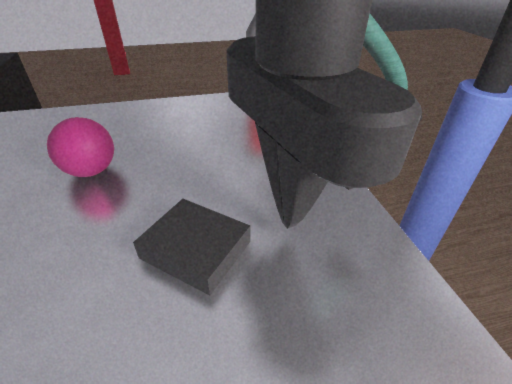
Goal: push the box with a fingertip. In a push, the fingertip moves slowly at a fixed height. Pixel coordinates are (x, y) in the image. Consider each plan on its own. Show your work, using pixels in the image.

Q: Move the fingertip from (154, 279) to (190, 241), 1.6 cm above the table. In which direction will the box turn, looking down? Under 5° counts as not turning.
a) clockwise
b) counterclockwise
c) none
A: Center of mass: (194, 241)
The line of the push goes through the center of mass.
That leaves almost no lever to turn it.
Answer: c

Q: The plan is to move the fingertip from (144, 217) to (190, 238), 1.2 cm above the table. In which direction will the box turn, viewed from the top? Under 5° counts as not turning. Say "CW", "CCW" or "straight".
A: Center of mass: (194, 241)
The line of the push goes through the center of mass.
That leaves almost no lever to turn it.
Answer: straight

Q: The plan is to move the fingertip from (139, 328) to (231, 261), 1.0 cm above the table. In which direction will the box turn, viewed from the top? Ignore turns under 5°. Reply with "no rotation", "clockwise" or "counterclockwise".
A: Center of mass: (194, 241)
Looking along the push, its line passes 3.7 cm right of the center of mass.
Pushing on the right turns it counterclockwise.
Answer: counterclockwise

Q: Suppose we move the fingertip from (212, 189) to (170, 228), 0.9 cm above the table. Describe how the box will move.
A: Center of mass: (194, 241)
Looking along the push, its line passes 2.8 cm right of the center of mass.
Pushing on the right turns it counterclockwise.
Answer: It slides, and turns counterclockwise by about 30° (seen from above).

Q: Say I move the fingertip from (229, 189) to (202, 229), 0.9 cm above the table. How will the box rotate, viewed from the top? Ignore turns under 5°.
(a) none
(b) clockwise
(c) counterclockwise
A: Center of mass: (194, 241)
Looking along the push, its line passes 0.1 cm right of the center of mass.
That leaves almost no lever to turn it.
Answer: a
